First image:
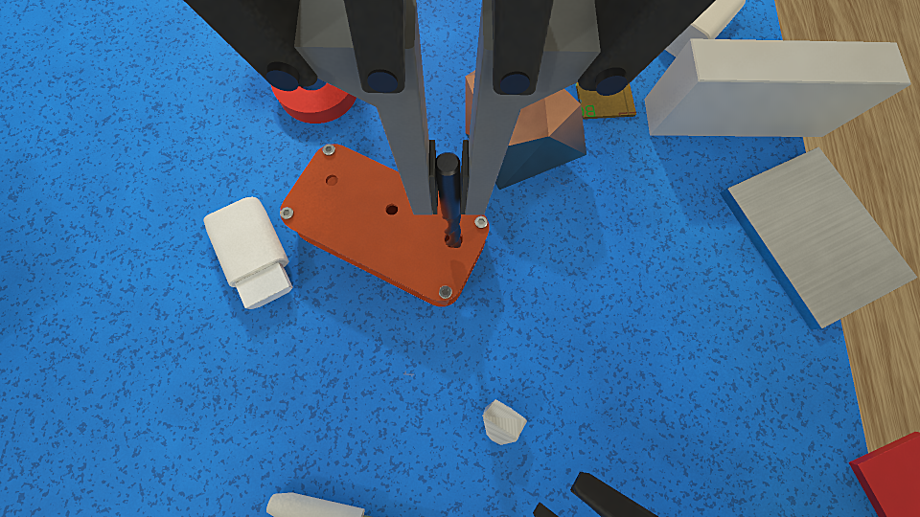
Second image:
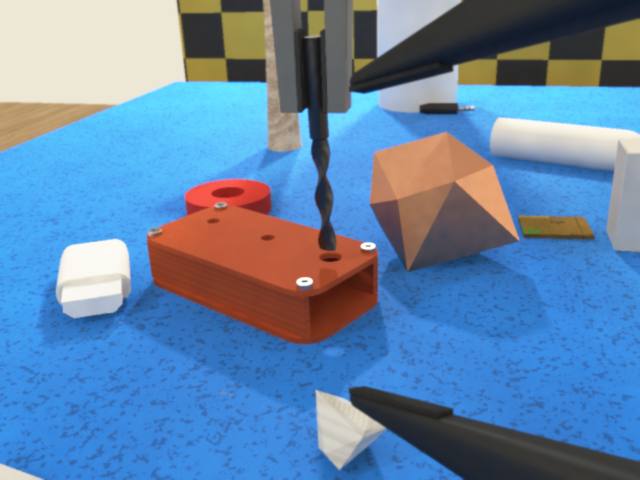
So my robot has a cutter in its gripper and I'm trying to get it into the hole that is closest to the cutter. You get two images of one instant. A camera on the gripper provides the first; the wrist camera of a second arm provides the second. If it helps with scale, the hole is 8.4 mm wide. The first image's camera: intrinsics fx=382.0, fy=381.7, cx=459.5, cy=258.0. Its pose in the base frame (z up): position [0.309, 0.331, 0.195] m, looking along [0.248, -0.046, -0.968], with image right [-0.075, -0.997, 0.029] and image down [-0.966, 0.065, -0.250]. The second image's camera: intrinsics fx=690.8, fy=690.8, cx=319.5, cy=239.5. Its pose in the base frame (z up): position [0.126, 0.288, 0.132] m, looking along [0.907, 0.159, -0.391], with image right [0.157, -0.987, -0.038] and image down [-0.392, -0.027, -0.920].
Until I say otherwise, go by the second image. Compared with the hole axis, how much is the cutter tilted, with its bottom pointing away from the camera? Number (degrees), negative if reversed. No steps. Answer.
0
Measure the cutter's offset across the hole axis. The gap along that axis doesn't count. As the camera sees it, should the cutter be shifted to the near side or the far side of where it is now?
the far side
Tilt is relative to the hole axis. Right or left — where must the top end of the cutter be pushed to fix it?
It must be pushed to the right.
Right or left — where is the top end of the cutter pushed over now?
It is pushed over to the left.
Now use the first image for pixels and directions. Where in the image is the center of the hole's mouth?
(453, 239)
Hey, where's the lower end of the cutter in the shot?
(453, 244)
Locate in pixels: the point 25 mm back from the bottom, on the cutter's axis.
(452, 226)
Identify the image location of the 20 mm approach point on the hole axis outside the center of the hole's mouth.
(454, 225)
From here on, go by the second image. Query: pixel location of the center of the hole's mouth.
(330, 256)
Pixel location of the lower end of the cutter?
(327, 248)
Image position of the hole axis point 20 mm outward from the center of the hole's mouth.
(329, 207)
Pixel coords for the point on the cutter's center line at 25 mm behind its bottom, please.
(323, 185)
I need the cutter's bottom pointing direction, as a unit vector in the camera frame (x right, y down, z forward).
[0.07, 0.92, 0.39]
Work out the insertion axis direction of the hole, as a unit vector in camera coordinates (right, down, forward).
[0.04, 0.92, 0.39]
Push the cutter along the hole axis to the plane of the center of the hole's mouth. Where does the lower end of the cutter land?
(328, 261)
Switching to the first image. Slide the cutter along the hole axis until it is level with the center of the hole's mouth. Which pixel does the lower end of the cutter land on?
(453, 247)
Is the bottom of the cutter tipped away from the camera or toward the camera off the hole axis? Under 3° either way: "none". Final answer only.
none
